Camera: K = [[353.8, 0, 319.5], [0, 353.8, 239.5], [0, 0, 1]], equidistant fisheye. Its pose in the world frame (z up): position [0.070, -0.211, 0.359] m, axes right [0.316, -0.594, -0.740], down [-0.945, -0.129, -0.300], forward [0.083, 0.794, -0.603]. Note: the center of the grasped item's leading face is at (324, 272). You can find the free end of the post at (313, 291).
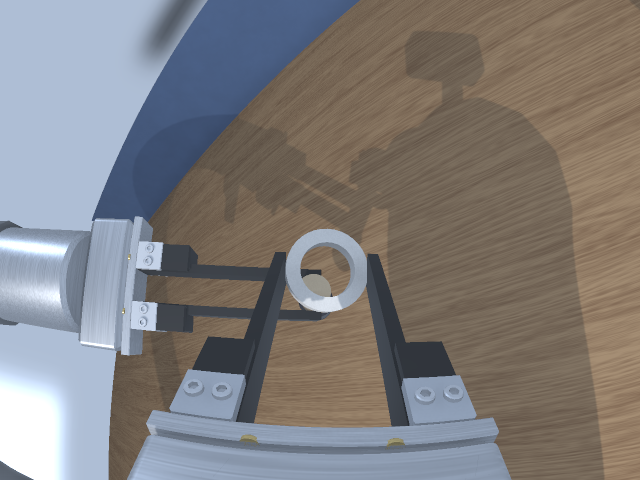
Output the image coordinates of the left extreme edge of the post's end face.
(296, 291)
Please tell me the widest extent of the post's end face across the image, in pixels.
35 px
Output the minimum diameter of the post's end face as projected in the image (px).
34 px
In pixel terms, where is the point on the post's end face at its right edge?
(331, 291)
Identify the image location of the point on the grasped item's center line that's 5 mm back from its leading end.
(326, 270)
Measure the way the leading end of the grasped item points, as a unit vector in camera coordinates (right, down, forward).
[-0.17, 0.25, 0.95]
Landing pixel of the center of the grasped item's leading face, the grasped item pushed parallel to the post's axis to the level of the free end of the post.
(324, 275)
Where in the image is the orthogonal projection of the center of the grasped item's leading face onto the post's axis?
(313, 288)
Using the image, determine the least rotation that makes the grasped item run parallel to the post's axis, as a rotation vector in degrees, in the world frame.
[-10, -3, -1]
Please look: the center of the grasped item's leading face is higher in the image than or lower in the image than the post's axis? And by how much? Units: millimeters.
higher, 9.0 mm
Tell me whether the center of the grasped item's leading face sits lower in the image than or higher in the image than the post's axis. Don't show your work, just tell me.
higher
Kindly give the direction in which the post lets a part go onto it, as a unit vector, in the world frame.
[-0.18, 0.72, -0.67]
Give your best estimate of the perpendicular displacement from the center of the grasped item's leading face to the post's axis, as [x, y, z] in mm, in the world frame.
[-10.4, 0.7, 3.5]
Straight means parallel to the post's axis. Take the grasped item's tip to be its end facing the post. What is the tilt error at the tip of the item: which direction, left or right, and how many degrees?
Left, 11°
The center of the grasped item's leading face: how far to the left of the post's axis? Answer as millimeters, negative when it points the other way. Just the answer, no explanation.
-6.3
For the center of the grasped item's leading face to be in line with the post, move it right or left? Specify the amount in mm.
left, 6.3 mm
